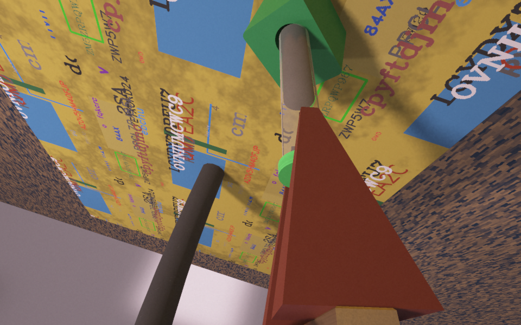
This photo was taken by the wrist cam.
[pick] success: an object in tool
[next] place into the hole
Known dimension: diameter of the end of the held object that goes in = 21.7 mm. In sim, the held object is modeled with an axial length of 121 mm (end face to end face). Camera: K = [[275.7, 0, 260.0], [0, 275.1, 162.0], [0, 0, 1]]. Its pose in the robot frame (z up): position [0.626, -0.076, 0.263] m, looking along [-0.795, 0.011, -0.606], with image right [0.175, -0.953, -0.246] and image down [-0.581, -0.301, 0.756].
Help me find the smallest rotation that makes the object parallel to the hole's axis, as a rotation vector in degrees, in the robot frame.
[-13, 1, 0]
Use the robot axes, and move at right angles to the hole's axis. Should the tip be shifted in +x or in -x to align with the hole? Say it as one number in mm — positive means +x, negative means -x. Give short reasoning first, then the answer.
Move right ≈ -0.5 mm, along [-0.07, -1.00, 0.00]
Move away from the camera ≈ 4.3 mm, along [-1.00, 0.07, 0.00]
x: -0.5 × -0.07 + 4.3 × -1.0 = -4.3 mm
=> -4.3
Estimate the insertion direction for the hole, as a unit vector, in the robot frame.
[0.00, 0.00, -1.00]
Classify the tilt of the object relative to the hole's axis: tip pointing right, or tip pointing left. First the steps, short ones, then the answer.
Tip at (293, 37)
50 mm back along its center line: (297, 80)
If it were straight, that would be at (279, 75)
The difference has a component of 18.2 px right
At about 1.6 px/mm, that's 18.2 / 1.6 = 11.4 mm
Its back end leans asin(11.4 / 50) = 13° that way, so its tip points left
=> Left
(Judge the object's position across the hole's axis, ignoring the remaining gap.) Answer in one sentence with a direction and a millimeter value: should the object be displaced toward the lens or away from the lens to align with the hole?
It should be displaced 4.3 mm away from the lens.
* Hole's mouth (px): (291, 40)
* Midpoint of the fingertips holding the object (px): (302, 131)
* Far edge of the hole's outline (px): (286, 55)
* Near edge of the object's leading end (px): (298, 24)
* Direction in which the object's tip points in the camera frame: [0.02, -0.81, 0.58]
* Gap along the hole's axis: 2.4 mm
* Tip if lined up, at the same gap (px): (291, 42)
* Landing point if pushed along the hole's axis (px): (294, 35)
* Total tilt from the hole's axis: 13°
